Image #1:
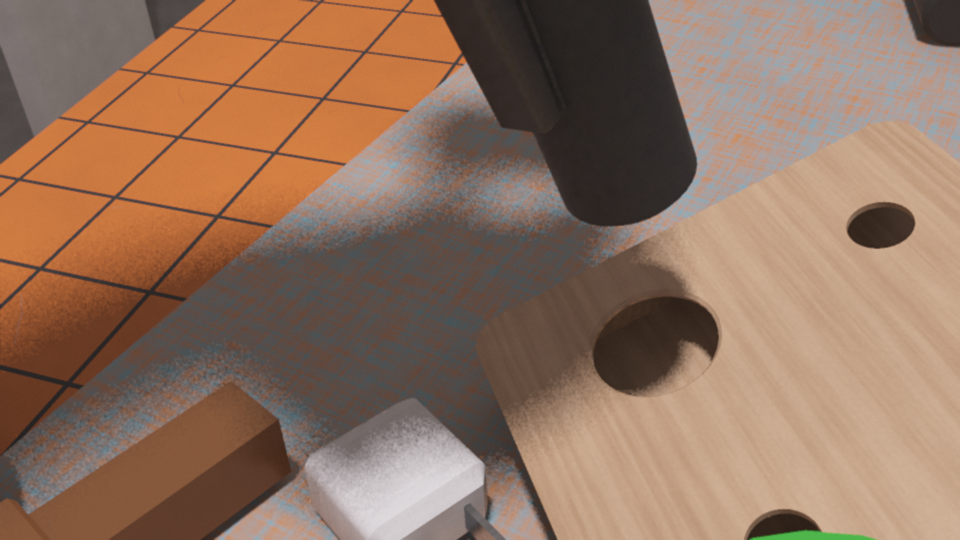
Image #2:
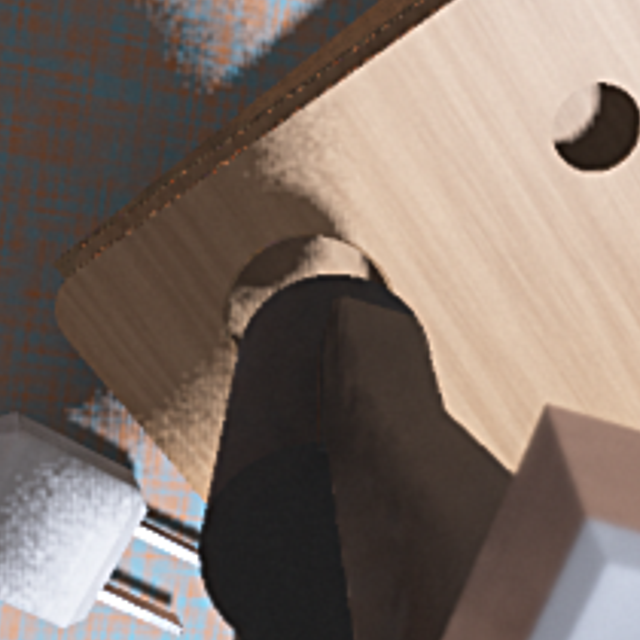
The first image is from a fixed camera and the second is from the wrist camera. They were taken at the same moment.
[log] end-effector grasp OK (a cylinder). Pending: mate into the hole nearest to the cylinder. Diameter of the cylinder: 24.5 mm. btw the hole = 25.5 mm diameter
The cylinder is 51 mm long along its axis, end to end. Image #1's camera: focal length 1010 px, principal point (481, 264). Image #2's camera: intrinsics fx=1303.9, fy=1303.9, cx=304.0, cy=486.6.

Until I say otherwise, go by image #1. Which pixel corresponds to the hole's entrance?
(653, 341)

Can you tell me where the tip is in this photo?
(631, 184)

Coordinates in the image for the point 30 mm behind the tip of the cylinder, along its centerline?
(580, 48)

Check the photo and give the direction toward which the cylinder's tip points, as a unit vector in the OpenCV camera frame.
[0.36, 0.67, 0.65]

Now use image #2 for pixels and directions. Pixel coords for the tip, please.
(334, 361)

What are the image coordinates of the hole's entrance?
(310, 317)

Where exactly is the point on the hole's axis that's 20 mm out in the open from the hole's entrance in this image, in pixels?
(308, 368)

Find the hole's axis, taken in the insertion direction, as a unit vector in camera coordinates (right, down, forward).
[0.02, -0.47, 0.88]

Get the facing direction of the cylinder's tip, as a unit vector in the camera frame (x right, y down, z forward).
[0.03, -0.46, 0.89]

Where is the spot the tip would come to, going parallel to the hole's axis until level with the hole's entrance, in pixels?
(333, 270)

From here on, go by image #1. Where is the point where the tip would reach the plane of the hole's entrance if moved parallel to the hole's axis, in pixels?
(676, 310)

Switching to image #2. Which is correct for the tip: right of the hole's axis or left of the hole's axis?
Right

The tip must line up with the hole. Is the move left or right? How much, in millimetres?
Left, 3.4 mm

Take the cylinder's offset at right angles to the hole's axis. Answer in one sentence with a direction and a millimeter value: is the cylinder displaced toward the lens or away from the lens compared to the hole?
It is displaced 7.7 mm toward the lens.

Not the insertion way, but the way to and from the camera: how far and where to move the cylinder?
7.7 mm farther from the camera

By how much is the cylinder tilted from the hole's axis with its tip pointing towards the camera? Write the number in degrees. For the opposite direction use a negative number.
-1

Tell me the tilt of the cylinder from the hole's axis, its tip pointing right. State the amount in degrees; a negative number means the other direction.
1

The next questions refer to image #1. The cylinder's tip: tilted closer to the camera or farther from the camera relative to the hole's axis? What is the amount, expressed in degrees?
Closer, 1°
